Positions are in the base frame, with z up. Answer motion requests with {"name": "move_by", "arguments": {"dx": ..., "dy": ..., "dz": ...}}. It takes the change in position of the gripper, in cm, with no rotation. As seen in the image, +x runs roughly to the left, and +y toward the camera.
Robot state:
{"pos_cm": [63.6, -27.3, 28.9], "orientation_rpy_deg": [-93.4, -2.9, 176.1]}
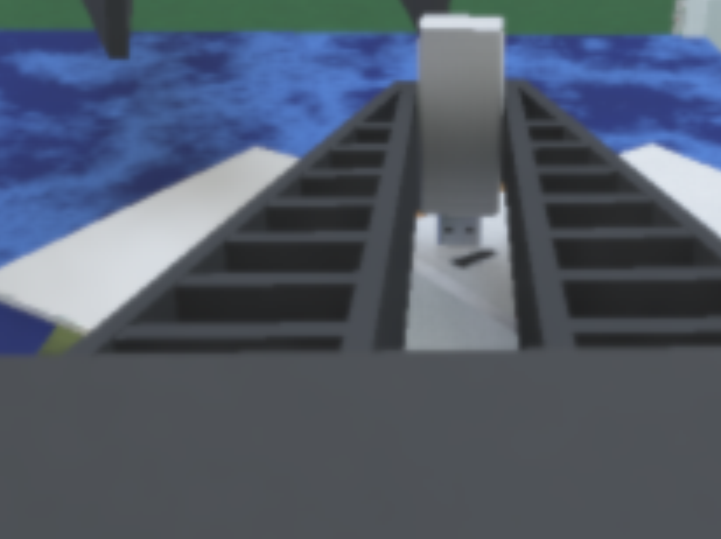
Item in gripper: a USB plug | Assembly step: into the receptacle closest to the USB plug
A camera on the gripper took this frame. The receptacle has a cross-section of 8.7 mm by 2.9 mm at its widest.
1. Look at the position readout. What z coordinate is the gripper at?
28.9 cm

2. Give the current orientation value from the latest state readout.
[-93.4, -2.9, 176.1]
